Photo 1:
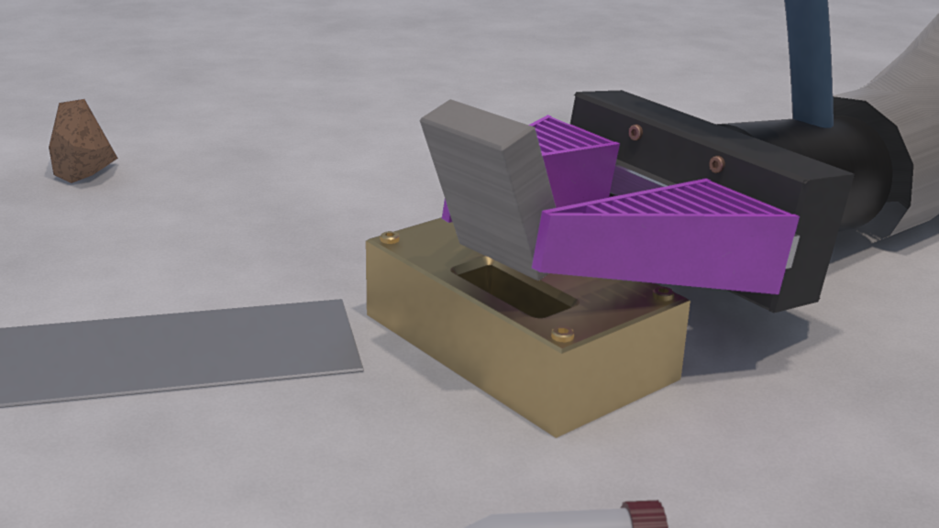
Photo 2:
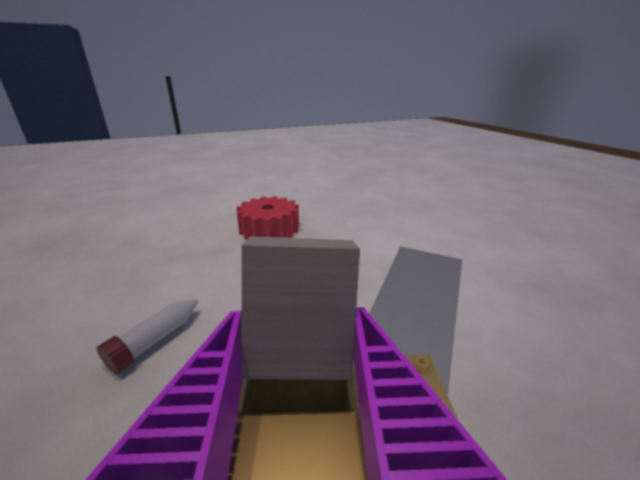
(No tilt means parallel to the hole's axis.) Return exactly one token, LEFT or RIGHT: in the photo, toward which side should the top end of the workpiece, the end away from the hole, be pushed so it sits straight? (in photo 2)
LEFT
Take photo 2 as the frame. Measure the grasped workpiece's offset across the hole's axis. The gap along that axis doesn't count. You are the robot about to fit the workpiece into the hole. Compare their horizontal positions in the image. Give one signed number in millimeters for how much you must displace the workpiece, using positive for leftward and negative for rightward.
+0.6 mm
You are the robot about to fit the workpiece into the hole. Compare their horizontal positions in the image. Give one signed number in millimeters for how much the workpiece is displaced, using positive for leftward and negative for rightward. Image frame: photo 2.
-0.6 mm
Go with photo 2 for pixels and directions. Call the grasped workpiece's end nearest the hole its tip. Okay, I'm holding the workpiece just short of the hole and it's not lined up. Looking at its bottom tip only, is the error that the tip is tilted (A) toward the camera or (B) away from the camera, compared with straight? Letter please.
A
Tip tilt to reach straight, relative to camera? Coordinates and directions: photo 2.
19° away from the camera.
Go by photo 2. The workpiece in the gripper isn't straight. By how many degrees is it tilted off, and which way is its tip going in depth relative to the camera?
19°, tip toward the camera
